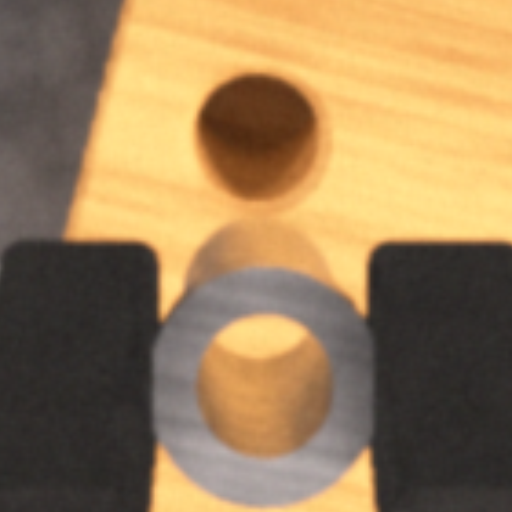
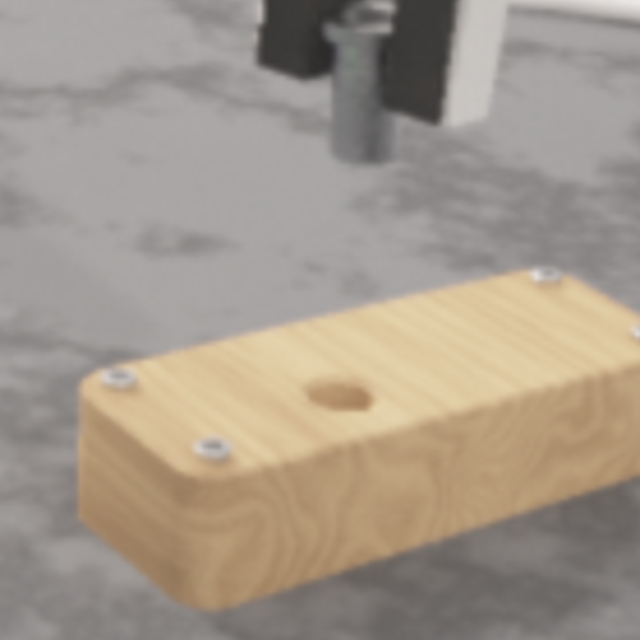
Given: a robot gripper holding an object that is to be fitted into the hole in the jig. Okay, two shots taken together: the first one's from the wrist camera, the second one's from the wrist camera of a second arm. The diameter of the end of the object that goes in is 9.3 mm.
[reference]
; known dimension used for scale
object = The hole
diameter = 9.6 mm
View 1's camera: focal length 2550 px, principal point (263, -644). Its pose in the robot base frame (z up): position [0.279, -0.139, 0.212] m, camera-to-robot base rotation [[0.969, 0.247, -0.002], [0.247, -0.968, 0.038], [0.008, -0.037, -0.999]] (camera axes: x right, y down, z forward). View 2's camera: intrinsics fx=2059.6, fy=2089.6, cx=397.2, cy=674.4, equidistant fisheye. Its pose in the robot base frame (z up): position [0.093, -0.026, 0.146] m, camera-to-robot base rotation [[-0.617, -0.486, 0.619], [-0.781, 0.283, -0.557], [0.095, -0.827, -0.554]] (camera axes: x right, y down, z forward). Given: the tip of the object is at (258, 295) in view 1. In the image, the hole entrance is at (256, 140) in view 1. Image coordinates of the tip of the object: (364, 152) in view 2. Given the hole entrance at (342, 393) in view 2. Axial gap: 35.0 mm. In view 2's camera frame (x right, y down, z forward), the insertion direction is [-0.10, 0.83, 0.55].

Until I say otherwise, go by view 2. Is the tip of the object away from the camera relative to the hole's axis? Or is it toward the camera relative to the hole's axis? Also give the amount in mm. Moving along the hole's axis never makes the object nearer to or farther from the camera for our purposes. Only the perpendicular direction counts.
0 mm

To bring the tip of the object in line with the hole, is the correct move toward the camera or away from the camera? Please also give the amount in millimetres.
0 mm

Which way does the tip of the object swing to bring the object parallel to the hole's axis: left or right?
left

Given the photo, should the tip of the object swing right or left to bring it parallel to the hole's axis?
left
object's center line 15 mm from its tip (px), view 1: (263, 367)
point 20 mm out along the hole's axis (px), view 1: (257, 221)
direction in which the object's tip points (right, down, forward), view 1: [-0.02, 0.10, 0.99]
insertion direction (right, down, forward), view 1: [-0.01, 0.04, 1.00]
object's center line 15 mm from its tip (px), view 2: (369, 43)
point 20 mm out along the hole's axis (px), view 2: (354, 258)
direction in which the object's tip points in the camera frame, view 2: [-0.05, 0.81, 0.59]
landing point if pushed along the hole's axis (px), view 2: (342, 393)
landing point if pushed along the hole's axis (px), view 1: (255, 140)

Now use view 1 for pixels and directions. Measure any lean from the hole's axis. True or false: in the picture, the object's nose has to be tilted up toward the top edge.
True

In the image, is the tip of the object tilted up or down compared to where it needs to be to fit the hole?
down
